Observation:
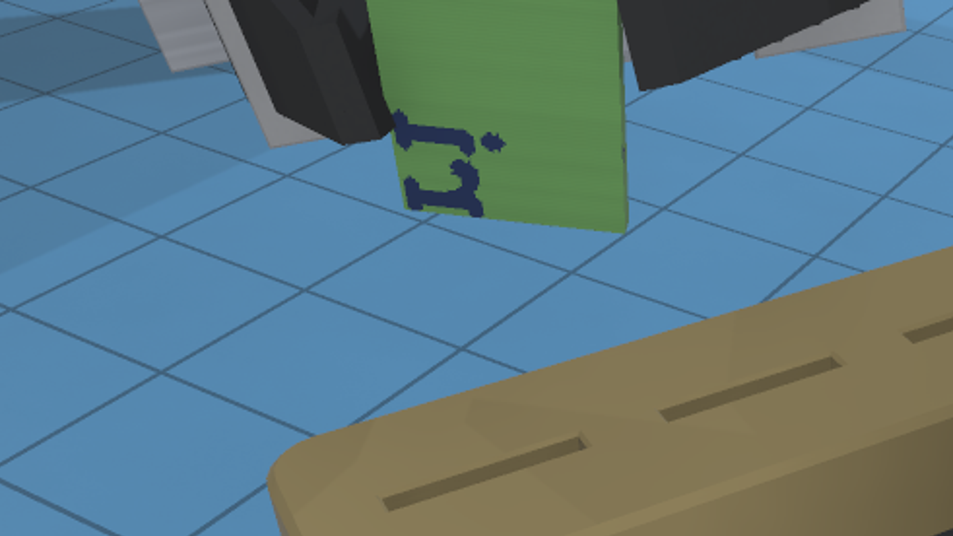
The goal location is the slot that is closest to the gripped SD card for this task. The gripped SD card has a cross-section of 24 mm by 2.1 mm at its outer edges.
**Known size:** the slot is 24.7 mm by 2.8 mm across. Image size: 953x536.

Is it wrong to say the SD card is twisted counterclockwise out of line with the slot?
Yes

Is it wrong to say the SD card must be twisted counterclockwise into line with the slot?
No

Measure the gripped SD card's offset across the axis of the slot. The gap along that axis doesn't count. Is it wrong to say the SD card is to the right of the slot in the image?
No

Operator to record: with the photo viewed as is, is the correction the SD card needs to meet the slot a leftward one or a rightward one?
Leftward

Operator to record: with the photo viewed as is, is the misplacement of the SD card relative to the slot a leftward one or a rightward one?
Rightward

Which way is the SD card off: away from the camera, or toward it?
away

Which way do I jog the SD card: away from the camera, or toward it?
toward

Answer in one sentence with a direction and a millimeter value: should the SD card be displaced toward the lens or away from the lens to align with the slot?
It should be displaced 4.6 mm toward the lens.

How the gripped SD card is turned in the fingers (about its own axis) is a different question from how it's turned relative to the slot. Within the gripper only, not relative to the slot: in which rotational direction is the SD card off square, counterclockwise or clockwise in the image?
Clockwise

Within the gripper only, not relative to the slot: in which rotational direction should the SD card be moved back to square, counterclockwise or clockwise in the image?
Counterclockwise

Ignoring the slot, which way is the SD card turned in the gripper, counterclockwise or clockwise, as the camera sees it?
It's turned clockwise in the gripper.

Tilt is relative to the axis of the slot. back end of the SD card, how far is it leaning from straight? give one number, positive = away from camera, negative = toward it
-10°
